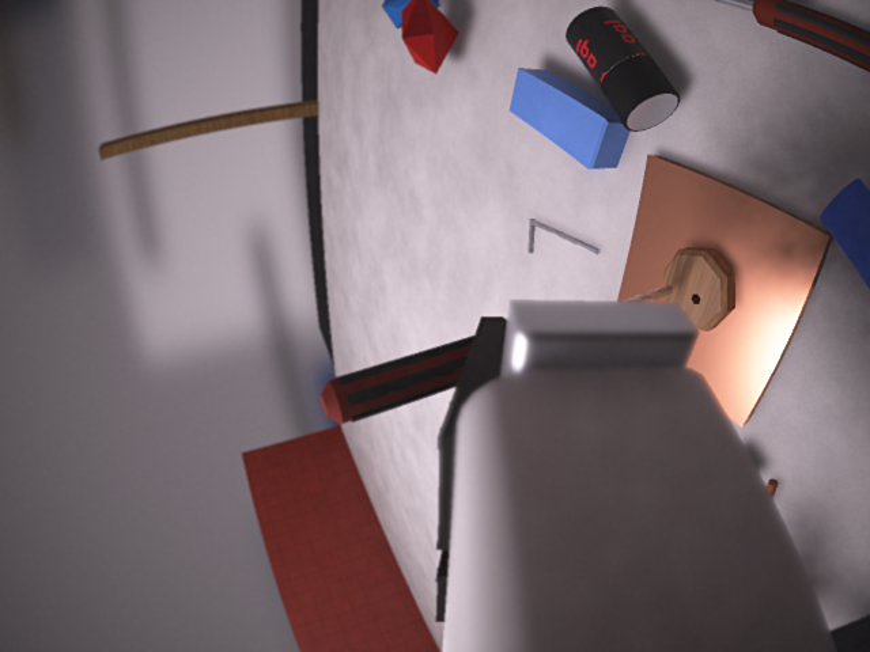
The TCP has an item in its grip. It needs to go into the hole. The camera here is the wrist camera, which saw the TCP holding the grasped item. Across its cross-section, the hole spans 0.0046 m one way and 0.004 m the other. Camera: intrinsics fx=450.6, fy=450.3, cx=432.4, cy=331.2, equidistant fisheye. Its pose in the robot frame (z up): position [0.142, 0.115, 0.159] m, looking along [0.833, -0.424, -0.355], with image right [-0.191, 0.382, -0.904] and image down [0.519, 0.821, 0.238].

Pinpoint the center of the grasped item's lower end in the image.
[669, 289]

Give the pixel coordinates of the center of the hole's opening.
[695, 299]

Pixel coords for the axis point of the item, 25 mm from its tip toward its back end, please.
[630, 303]

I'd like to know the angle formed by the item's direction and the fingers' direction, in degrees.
62

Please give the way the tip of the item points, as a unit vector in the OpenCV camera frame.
[0.88, -0.26, 0.39]

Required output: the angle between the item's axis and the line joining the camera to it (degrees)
37

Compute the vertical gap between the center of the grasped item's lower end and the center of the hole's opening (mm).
3.4

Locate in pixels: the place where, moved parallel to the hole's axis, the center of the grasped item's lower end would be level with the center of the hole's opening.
[674, 287]

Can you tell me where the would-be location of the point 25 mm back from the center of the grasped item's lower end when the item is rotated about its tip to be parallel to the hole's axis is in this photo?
[628, 302]

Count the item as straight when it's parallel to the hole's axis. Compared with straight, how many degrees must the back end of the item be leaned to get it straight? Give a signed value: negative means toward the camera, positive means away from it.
+2°

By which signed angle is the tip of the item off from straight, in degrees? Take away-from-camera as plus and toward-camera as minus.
+2°

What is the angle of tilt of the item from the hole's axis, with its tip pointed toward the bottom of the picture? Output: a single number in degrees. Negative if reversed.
-2

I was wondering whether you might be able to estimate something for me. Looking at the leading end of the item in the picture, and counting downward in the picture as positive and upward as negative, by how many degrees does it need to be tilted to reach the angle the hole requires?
+2°

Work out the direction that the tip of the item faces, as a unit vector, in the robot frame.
[0.03, -0.04, -1.00]

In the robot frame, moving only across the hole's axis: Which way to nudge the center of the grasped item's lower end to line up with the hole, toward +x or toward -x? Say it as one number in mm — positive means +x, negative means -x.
-5.3

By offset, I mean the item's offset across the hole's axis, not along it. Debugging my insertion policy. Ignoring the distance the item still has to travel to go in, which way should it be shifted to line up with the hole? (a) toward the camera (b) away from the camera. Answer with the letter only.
a

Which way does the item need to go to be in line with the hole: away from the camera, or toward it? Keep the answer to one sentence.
It needs to go toward the camera.

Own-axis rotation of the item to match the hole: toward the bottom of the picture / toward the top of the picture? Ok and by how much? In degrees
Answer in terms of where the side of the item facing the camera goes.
Can't tell exactly from this view: somewhere between 27° up and 16° down. I'd look again from closer, or from another side.

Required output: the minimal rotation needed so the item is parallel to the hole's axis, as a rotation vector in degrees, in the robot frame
[2, 1, 0]

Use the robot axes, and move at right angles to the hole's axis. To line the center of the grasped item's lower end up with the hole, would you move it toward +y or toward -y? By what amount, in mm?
9.4 mm +y

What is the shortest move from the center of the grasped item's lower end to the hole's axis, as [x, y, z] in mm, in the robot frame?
[-5.3, 9.4, 0.0]
